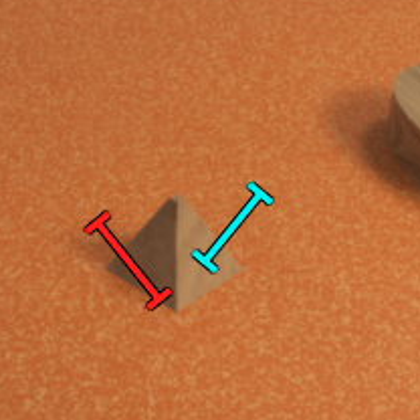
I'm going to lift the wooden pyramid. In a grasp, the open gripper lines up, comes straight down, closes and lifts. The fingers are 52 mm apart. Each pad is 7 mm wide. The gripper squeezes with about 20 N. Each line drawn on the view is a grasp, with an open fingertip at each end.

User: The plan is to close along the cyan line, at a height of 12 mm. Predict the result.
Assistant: A finger hits the wooden pyramid on the way in.
